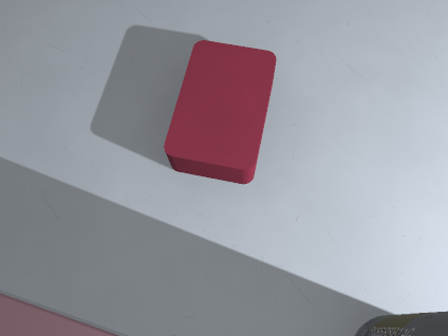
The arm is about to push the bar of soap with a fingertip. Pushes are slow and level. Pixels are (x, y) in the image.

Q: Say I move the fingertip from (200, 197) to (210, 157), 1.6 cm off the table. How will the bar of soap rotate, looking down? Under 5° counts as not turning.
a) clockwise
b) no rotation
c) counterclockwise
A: b
